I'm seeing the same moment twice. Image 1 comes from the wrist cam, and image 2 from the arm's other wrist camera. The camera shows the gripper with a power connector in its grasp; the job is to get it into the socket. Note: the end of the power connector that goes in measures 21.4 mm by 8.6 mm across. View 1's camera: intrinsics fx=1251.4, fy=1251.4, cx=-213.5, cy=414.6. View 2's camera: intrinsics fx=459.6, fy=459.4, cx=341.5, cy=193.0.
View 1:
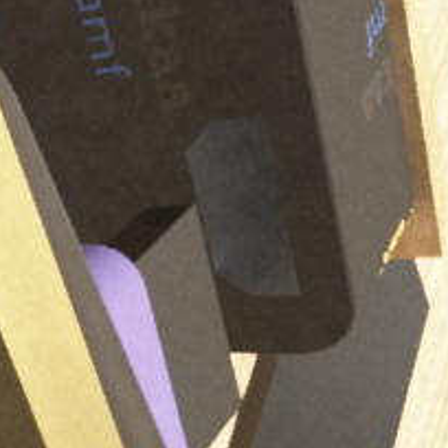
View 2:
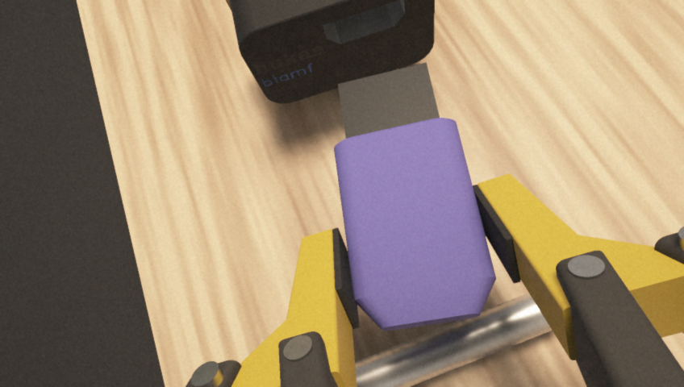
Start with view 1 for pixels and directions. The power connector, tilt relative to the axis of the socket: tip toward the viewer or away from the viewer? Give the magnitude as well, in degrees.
Away, 5°

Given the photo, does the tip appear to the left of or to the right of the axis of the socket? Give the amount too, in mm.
0 mm

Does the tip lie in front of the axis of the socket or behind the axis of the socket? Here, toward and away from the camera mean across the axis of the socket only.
In front

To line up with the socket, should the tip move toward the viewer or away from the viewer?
Away

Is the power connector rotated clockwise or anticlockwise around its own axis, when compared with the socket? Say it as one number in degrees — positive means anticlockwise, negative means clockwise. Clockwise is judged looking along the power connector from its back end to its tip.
2

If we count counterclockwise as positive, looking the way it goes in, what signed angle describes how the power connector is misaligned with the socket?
2°

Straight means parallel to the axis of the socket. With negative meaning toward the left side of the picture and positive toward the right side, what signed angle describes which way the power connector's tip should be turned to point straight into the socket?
-4°

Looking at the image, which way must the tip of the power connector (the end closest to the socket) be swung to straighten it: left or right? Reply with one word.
left
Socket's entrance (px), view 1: [240, 210]
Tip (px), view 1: [178, 307]
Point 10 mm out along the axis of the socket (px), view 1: [207, 259]
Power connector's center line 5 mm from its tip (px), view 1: [157, 331]
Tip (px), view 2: [383, 82]
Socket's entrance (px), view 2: [365, 24]
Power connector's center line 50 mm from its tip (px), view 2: [423, 285]
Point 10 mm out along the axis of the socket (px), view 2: [375, 53]
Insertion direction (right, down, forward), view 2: [-0.24, -0.89, 0.39]
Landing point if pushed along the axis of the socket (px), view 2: [362, 22]
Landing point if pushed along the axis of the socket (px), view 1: [247, 206]
